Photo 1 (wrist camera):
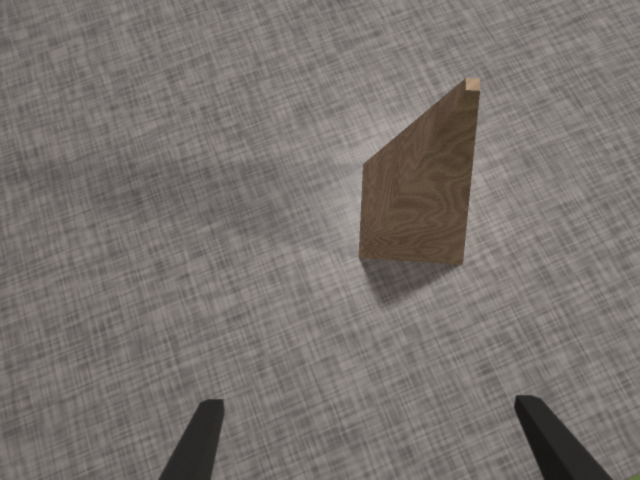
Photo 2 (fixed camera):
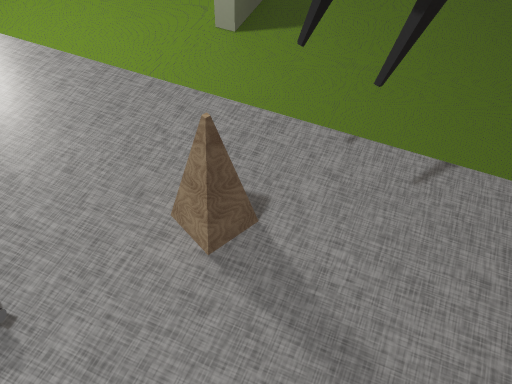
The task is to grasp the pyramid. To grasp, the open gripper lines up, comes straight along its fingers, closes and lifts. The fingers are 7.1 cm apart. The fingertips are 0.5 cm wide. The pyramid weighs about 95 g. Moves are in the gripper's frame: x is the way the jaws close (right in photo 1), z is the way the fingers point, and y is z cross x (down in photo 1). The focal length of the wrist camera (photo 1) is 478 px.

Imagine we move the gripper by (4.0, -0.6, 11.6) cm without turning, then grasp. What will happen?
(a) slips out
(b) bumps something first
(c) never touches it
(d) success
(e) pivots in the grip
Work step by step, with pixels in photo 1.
Open fingertips: (355, 216) and (509, 214)
Their height above the table: 5.5 cm
Way in: clear.
Between the pads: nothing. They close 0.2 cm short of it.
Answer: c

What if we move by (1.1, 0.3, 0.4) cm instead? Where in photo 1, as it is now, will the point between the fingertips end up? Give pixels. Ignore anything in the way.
(409, 401)
